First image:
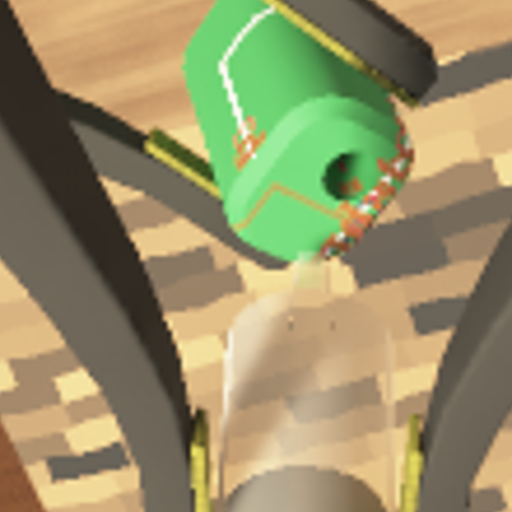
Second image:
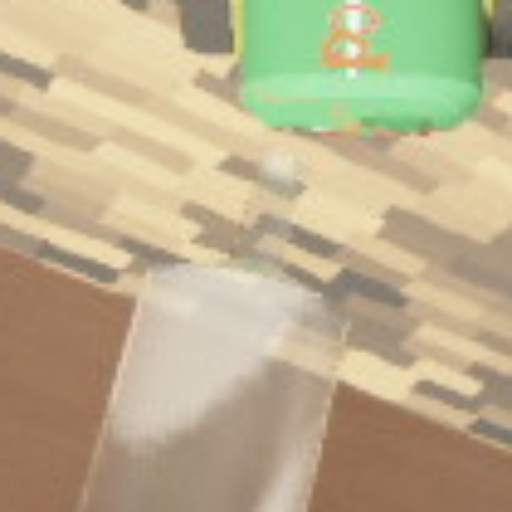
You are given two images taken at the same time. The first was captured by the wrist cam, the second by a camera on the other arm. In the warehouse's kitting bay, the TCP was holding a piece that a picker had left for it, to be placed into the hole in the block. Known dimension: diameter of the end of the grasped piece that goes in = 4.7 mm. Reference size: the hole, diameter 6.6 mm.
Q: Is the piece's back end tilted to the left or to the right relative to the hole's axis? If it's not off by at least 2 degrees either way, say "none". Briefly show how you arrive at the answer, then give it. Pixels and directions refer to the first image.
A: Leading end at (312, 264)
30 mm back along its center line: (306, 474)
If it were straight, that would be at (380, 455)
The difference has a component of 75.6 px to the left
At about 10.01 px/mm, that's 75.6 / 10.01 = 7.6 mm
Its back end leans asin(7.6 / 30) = 15° that way, so its leading end points to the right
Answer: left
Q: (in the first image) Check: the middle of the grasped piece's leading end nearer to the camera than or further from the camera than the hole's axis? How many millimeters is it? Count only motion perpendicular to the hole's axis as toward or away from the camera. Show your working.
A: The first image: leading end at (312, 264), hole at (351, 176)
The second image: leading end at (282, 161), hole at (396, 122)
Let g be the gap along the axis, d the offset away from the first image's camera, and s the offset to the right in the first image
s ≈ -7.4 mm
In the first image it looks 7.1 mm out along the axis: 0.62 g + 0.78 d + 0.03 s = 7.1
In the second image it looks 3.5 mm out along the axis: 0.97 g + 0.18 d + 0.14 s = 3.5
Solving: g = 3.4 mm, d = 6.7 mm
Answer: 6.7 mm further
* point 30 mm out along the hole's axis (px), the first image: (425, 360)
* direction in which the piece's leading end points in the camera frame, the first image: [0.00, -0.81, 0.58]
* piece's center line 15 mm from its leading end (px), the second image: (240, 326)
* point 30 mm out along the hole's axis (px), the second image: (393, 477)
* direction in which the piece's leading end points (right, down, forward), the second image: [0.20, -0.88, 0.44]
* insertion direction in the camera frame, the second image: [0.01, -0.95, 0.30]
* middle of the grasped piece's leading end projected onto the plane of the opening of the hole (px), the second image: (283, 123)
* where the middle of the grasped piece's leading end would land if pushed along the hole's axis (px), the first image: (305, 245)
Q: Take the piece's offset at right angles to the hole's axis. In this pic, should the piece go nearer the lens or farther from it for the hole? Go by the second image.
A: Nearer
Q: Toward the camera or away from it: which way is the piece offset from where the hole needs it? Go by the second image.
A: Away
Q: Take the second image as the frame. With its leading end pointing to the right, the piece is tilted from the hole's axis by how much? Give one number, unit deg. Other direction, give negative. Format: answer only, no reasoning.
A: 12
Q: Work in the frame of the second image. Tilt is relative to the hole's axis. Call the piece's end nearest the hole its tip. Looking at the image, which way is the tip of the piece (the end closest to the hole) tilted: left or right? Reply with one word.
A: right
